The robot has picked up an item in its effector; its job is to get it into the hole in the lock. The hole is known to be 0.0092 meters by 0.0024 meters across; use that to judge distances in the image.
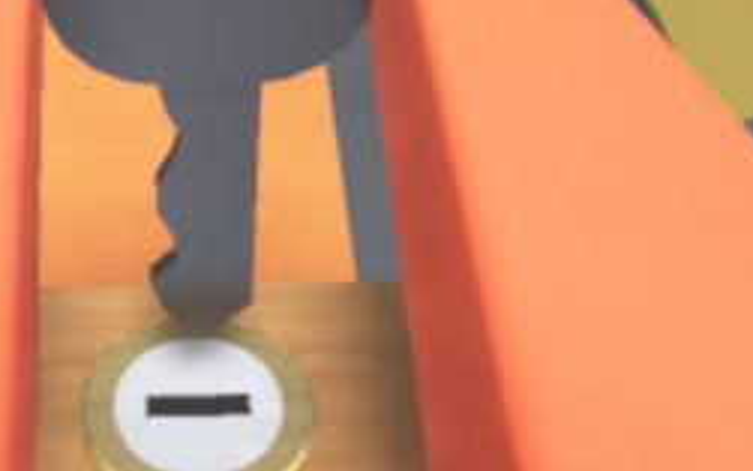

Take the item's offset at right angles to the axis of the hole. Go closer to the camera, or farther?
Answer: Closer.

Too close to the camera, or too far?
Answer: Too far.

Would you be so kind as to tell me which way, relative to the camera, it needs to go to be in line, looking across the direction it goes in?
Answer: Toward the camera

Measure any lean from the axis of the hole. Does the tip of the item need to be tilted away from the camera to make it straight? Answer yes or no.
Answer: yes
